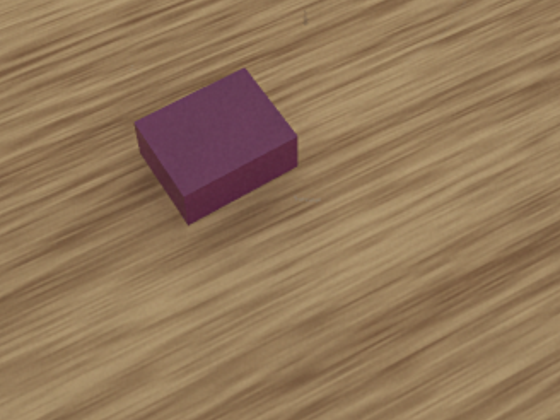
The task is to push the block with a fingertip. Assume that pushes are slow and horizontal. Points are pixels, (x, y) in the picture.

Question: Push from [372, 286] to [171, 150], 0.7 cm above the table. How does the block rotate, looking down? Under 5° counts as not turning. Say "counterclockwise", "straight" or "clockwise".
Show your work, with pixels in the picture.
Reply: In the picture, it goes mostly left.
The center of mass is at [217, 144].
The push's line passes below the center of mass.
Pushing left, below the center of mass, turns it clockwise.
Answer: clockwise
